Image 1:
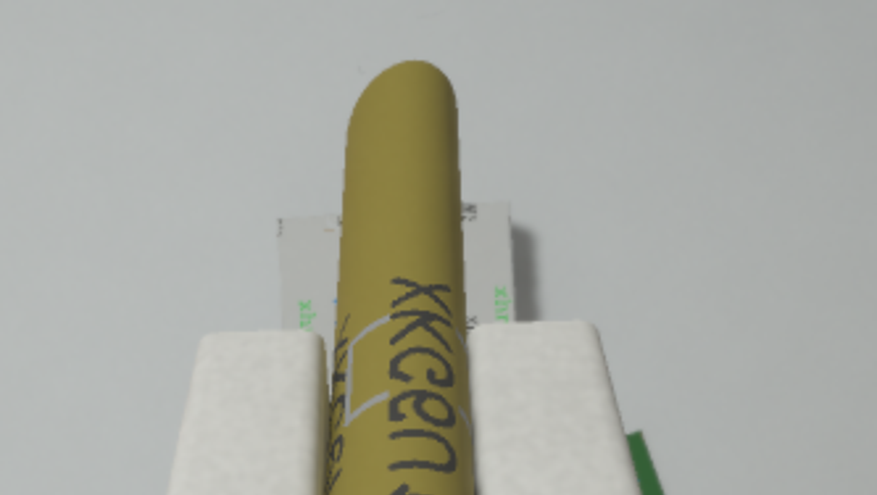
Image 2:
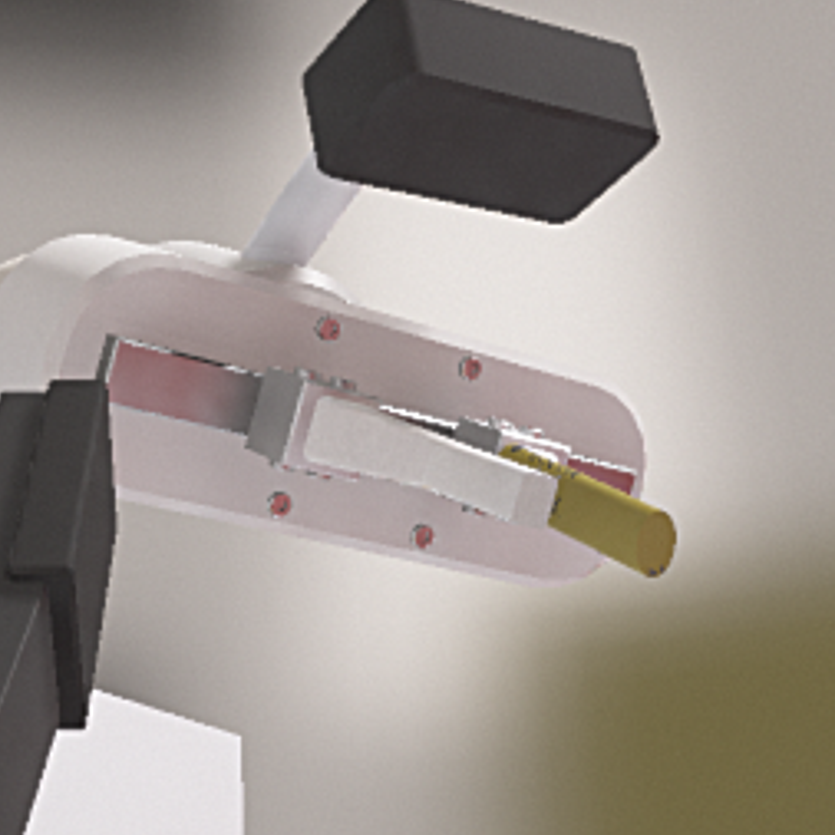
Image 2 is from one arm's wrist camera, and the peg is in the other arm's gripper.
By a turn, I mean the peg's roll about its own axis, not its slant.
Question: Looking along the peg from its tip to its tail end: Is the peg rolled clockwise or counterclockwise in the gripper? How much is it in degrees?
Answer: Counterclockwise, 16.7°
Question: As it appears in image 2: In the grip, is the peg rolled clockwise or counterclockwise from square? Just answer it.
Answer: Counterclockwise
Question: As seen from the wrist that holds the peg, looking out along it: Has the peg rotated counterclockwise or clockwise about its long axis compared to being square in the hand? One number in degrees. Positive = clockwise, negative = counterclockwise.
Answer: 16.7
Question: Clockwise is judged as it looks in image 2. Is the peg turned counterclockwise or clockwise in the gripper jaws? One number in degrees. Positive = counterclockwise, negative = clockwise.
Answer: 16.7
